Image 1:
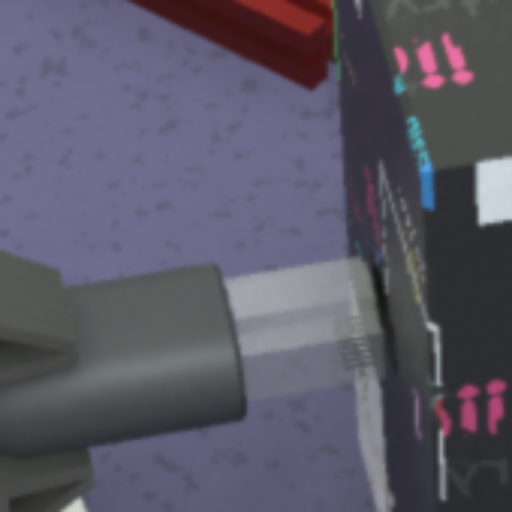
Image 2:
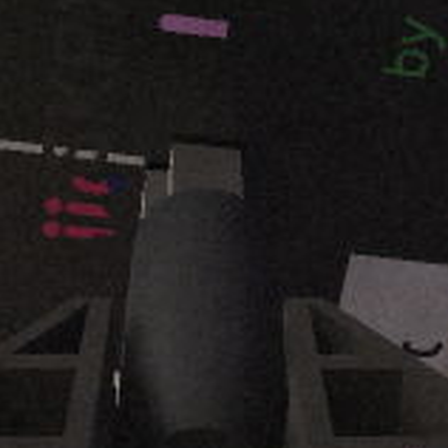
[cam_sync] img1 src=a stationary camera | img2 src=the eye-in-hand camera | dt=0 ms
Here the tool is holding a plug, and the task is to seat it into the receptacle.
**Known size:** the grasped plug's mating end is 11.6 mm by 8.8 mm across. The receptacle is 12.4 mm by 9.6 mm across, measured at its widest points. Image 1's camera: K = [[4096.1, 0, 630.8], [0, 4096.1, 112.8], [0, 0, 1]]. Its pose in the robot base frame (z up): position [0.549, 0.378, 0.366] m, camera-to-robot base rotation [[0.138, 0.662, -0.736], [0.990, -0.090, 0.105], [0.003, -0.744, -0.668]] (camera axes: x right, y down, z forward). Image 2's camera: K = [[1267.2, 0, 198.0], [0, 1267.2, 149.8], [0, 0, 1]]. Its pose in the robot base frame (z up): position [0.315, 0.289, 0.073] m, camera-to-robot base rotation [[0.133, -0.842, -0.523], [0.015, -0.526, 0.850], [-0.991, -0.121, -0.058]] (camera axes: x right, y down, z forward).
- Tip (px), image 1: x=374, y=316
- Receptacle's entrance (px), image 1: x=384, y=316
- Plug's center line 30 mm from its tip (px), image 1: x=88, y=365
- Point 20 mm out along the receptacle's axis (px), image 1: x=194, y=348
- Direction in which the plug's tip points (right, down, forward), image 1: [0.97, -0.16, 0.18]
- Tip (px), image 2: x=198, y=196
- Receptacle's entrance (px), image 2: x=202, y=192
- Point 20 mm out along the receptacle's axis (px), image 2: x=202, y=300
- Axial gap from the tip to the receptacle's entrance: 1.1 mm
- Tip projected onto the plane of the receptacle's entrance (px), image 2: x=198, y=191
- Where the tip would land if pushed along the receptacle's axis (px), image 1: x=384, y=314

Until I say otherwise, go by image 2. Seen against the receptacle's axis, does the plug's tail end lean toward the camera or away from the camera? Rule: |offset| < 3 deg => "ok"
ok

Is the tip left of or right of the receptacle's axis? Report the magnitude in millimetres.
Left, 0.3 mm
